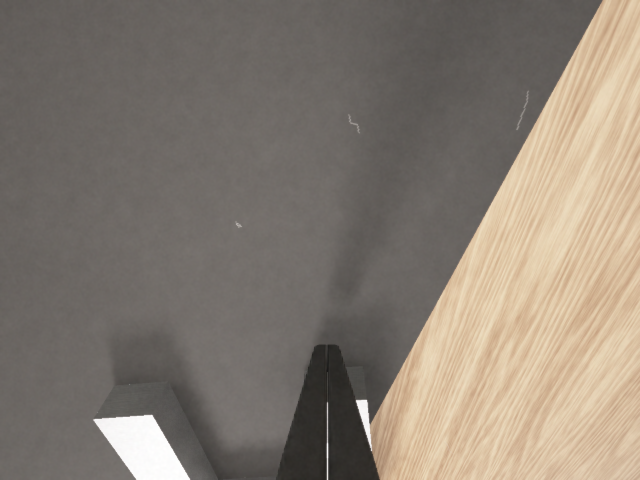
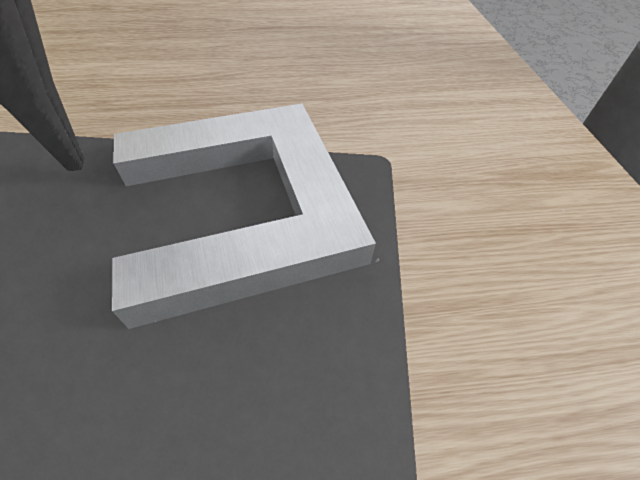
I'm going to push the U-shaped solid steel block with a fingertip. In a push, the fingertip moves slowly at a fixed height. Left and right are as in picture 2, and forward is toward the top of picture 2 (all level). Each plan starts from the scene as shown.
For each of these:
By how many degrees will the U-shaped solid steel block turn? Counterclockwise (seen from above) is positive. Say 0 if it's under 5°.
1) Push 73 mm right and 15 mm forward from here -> -17
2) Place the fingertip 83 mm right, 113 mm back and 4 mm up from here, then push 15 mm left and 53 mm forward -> -15
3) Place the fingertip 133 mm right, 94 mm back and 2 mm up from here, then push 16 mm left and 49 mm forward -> 0
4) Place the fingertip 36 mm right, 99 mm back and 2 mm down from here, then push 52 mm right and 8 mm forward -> 15
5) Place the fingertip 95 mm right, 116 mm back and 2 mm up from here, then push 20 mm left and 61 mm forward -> -16
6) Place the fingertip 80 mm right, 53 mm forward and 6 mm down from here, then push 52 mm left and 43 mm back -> 12
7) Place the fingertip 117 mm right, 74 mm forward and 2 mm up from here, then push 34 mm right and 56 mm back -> -21
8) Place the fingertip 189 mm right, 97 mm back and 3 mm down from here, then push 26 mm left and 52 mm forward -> 8
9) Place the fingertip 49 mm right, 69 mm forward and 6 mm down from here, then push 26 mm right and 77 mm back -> 15
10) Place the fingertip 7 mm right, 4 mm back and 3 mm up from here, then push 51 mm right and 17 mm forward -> -13
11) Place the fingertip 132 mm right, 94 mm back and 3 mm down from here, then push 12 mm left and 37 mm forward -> 0
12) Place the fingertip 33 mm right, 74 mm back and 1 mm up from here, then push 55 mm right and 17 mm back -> 20
